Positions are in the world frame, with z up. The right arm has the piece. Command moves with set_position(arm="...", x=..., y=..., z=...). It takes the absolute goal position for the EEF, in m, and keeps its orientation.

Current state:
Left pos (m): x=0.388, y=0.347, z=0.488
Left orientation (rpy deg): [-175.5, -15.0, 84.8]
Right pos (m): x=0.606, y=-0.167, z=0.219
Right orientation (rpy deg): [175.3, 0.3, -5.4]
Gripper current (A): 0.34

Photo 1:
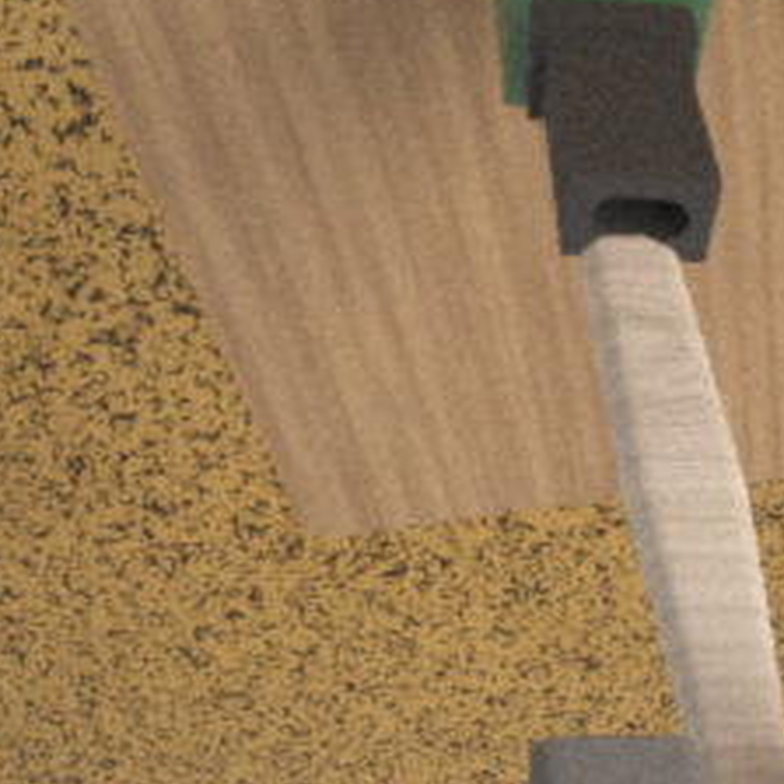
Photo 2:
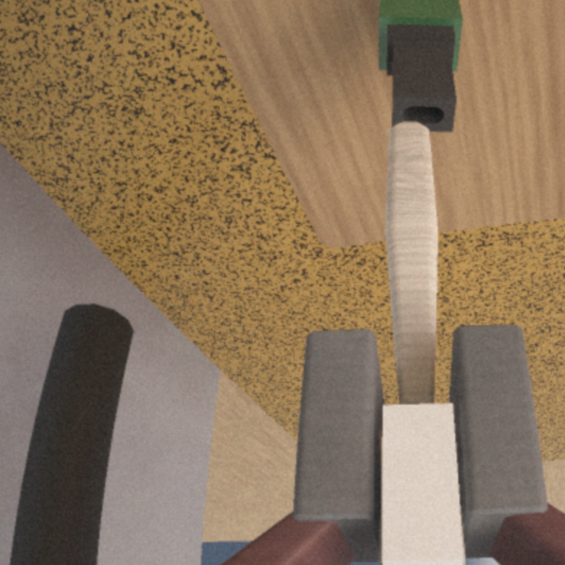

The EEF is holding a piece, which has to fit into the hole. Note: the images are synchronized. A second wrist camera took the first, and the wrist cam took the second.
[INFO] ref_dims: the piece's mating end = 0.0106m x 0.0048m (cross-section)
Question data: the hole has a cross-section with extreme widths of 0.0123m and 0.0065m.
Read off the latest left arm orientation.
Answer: [-175.5, -15.0, 84.8]

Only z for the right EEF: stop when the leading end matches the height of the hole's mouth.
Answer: set_position(arm="right", x=0.606, y=-0.167, z=0.201)

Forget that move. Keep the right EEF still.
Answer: set_position(arm="right", x=0.606, y=-0.167, z=0.219)
